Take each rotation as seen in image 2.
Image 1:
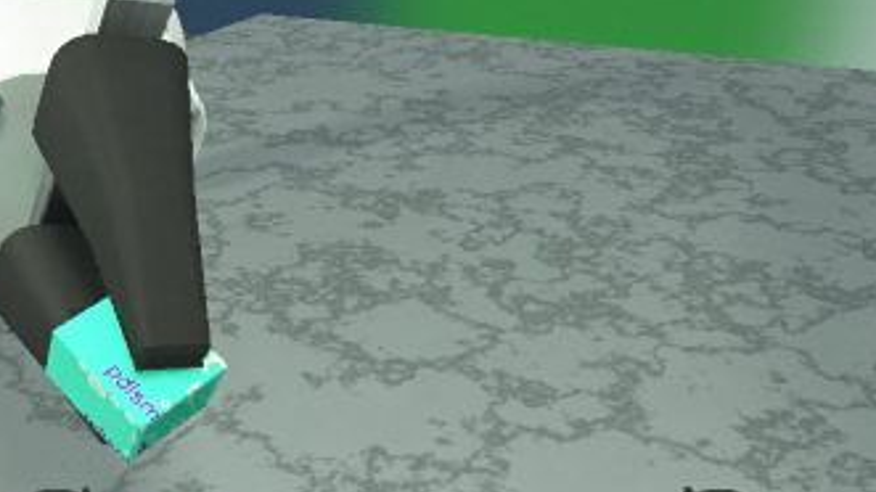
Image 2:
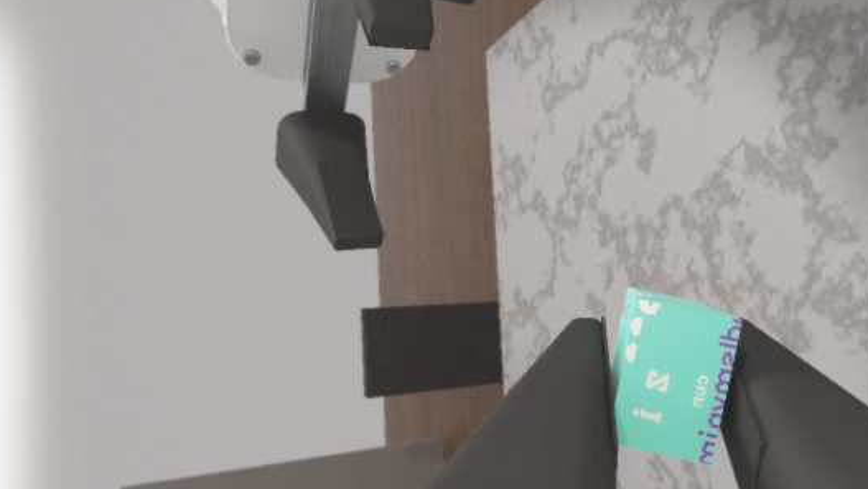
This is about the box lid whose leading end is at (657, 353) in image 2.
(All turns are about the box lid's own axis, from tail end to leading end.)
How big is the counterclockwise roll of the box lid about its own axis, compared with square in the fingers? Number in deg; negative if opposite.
-12
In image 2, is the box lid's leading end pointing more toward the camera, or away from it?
away
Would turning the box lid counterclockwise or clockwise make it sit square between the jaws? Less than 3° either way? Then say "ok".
counterclockwise
